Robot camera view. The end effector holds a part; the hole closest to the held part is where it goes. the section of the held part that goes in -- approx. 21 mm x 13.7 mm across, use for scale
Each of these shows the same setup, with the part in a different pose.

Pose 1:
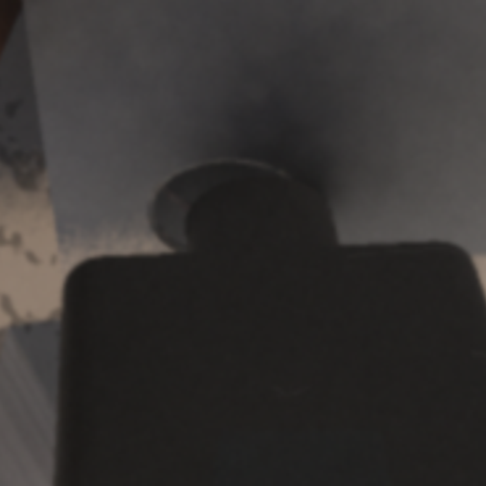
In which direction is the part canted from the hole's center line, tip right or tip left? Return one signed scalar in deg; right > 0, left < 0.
-6
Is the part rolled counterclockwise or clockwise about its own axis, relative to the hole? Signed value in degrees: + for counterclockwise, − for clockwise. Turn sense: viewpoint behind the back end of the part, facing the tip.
-1
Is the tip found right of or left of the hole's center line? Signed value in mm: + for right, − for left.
4.1

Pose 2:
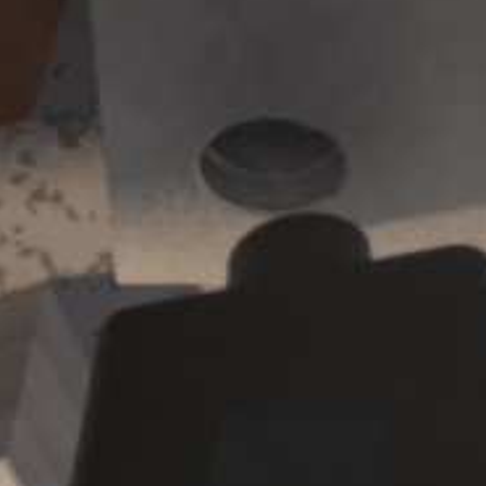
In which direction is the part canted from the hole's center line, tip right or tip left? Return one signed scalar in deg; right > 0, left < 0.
0
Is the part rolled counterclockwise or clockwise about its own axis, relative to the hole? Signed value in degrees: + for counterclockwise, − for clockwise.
11
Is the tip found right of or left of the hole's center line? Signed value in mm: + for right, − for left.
3.9
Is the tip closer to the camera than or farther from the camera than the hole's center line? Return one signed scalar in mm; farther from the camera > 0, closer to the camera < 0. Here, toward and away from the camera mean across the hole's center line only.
4.6

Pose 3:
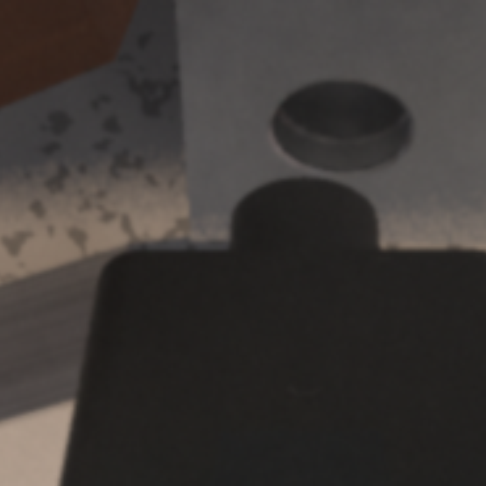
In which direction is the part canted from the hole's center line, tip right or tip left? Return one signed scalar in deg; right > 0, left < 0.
-3
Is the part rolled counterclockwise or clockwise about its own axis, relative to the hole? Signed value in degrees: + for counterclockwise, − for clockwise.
0
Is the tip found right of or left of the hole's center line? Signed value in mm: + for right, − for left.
-4.2
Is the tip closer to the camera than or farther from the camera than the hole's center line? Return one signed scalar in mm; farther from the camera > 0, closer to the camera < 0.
-0.1

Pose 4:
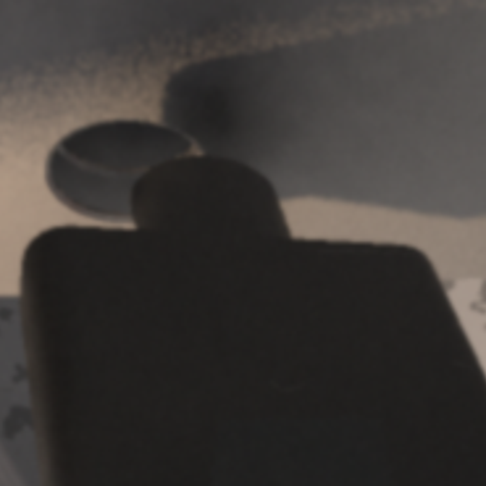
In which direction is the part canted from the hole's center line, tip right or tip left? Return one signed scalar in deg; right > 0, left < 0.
-7
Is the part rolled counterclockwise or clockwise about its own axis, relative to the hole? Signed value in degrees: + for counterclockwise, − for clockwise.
-10
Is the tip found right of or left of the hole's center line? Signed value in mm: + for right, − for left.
10.6
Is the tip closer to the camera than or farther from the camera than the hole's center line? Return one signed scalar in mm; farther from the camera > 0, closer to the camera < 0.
-1.0

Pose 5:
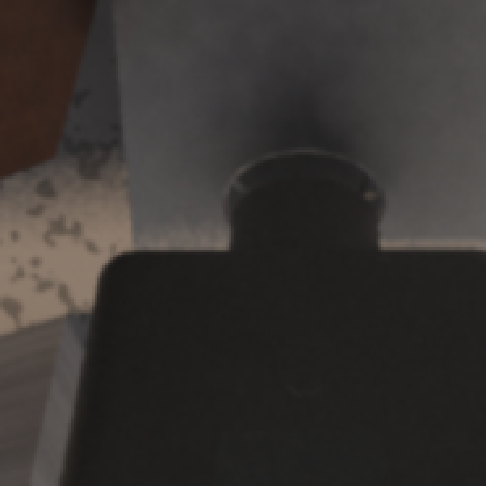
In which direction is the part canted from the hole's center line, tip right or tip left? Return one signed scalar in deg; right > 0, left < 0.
0
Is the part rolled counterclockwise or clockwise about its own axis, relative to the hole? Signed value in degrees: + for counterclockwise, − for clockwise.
0
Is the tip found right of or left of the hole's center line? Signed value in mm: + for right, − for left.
0.0
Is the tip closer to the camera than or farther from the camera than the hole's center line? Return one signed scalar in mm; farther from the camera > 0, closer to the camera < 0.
0.0

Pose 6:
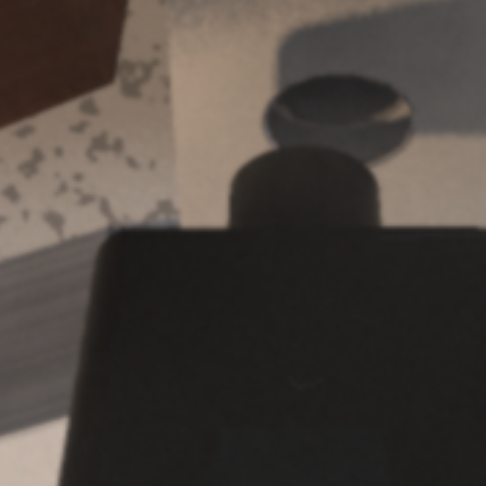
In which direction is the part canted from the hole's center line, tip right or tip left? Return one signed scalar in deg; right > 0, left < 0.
0
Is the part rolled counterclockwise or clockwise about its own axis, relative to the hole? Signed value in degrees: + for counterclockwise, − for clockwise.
0
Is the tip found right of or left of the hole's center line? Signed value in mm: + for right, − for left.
-5.4
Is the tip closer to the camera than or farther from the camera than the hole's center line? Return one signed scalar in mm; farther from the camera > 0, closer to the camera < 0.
-2.6

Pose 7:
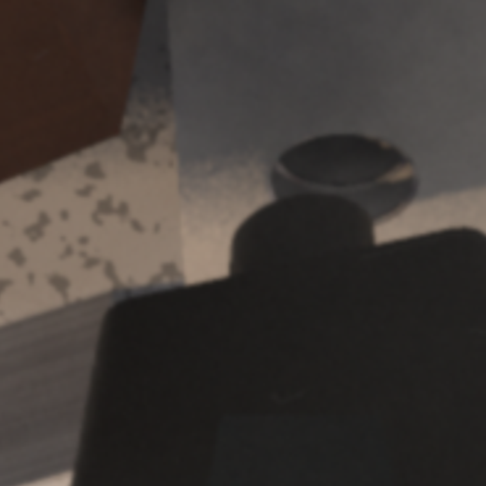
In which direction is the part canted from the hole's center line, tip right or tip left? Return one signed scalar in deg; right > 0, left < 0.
0
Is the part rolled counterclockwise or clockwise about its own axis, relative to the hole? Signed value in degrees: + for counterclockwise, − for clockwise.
13
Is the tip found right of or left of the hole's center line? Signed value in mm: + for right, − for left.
-6.3
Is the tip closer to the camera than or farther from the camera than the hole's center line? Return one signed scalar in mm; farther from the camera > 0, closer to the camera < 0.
-1.7

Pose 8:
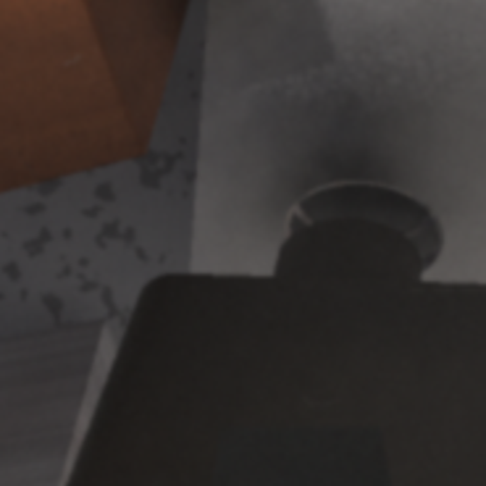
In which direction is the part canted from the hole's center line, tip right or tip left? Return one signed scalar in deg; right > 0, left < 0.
3
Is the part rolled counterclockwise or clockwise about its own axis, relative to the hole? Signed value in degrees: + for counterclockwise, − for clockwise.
6
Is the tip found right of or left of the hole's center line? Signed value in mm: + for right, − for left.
-2.1
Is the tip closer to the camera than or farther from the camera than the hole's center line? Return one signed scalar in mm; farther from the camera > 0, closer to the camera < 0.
0.8
